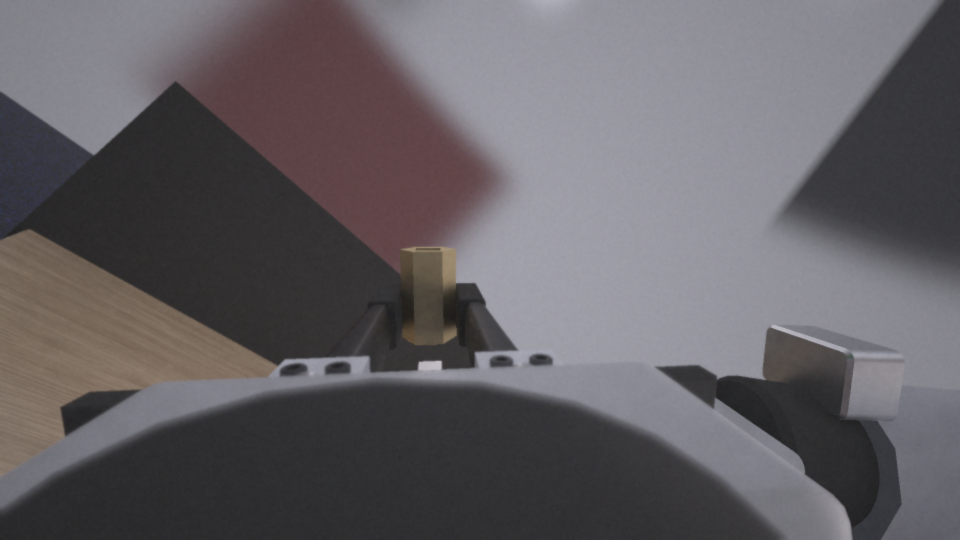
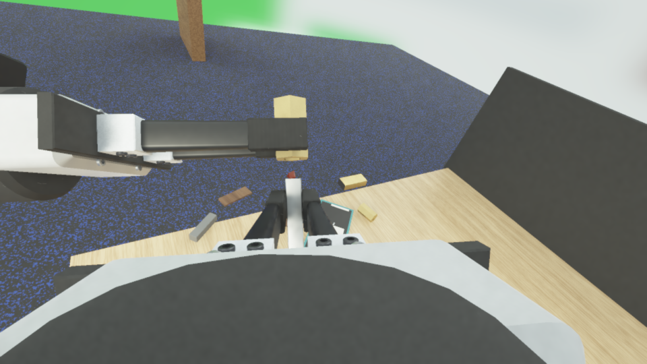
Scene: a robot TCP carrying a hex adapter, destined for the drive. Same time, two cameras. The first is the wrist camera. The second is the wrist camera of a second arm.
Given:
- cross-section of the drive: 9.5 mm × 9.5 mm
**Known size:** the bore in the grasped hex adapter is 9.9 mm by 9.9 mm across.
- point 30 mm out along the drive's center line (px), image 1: (428, 295)
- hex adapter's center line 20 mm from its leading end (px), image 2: (290, 127)
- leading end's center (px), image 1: (429, 337)
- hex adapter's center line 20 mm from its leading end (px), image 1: (428, 289)
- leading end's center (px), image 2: (292, 159)
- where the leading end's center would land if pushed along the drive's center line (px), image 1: (430, 365)

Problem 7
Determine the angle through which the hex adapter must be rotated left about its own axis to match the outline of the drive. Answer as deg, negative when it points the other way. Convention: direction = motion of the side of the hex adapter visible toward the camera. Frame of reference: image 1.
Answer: 0.0
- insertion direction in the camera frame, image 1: [0.00, 0.99, 0.15]
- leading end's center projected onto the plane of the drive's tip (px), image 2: (293, 179)
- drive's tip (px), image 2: (293, 179)
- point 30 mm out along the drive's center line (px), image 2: (291, 131)
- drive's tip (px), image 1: (430, 365)
